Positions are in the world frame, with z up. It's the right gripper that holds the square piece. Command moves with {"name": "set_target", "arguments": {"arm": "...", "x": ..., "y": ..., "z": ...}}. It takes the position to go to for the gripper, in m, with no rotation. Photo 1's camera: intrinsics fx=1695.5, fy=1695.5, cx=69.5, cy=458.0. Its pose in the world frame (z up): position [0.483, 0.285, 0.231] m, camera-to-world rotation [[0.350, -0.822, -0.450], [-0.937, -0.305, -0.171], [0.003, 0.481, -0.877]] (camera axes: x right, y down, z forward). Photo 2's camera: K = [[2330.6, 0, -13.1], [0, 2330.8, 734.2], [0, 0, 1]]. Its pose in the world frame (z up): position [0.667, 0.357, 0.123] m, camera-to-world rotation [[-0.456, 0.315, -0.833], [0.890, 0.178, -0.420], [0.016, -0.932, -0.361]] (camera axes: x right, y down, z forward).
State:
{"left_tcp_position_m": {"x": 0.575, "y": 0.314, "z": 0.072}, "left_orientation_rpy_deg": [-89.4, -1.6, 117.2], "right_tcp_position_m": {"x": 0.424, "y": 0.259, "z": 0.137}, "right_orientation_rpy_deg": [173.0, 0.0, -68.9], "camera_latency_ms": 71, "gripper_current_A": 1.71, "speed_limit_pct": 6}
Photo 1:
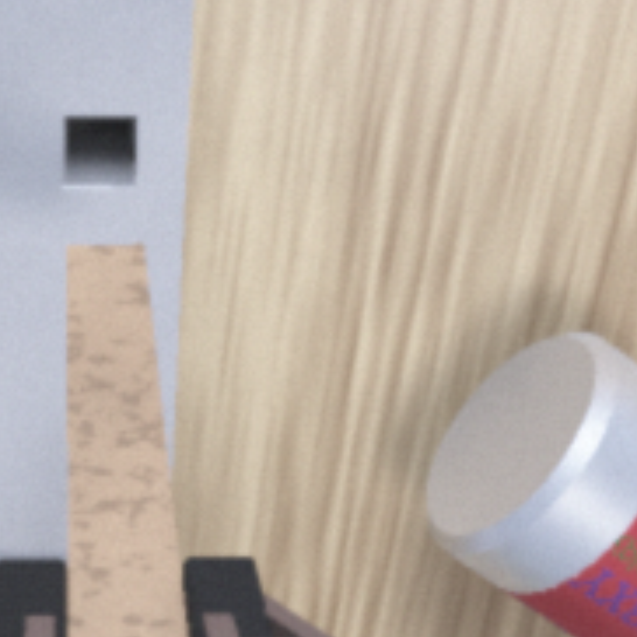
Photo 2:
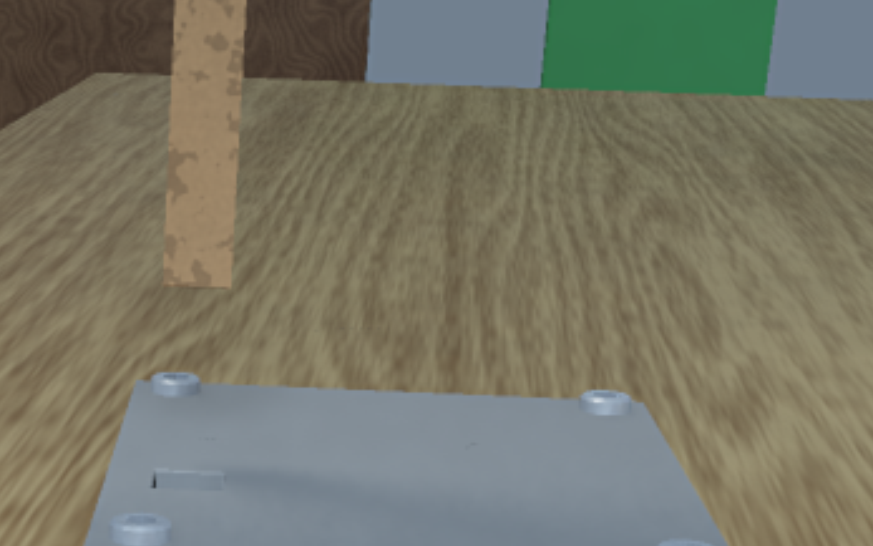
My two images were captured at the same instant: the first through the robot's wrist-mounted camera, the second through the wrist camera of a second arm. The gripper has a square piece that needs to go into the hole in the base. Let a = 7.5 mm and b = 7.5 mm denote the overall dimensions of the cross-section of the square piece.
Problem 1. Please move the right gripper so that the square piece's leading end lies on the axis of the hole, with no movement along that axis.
{"name": "set_target", "arguments": {"arm": "right", "x": 0.429, "y": 0.261, "z": 0.137}}
